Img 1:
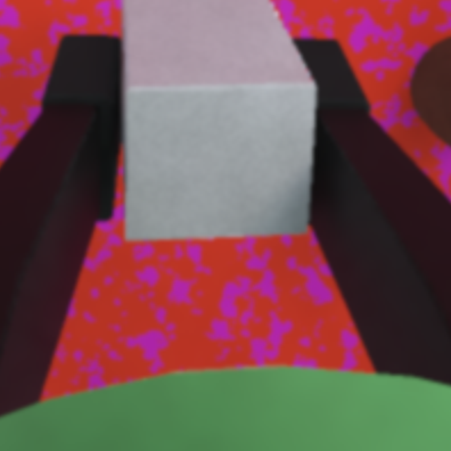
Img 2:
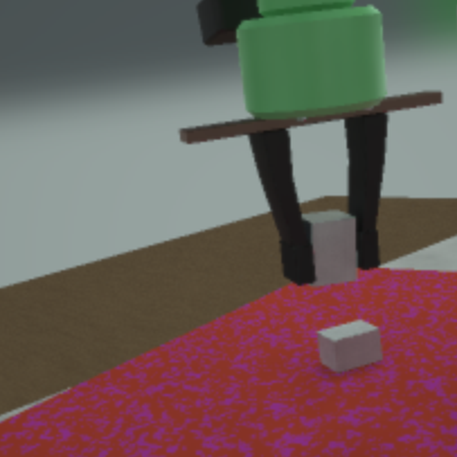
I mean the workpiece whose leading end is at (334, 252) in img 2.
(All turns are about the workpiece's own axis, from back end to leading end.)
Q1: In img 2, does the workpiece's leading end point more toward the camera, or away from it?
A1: Toward

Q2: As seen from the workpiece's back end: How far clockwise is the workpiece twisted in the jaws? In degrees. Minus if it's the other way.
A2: -4

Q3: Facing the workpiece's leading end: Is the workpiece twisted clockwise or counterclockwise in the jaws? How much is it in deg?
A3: 4° clockwise

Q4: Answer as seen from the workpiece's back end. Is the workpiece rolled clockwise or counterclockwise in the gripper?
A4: Counterclockwise

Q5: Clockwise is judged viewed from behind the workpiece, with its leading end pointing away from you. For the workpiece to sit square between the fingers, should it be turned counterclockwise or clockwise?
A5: Clockwise
